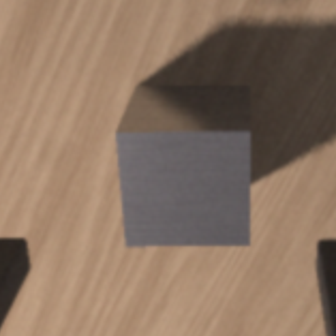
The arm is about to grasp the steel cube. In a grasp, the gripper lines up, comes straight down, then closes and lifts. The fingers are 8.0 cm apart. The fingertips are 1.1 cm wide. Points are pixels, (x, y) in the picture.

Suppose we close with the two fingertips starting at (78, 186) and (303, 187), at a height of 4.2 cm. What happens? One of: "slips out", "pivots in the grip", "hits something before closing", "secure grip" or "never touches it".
secure grip
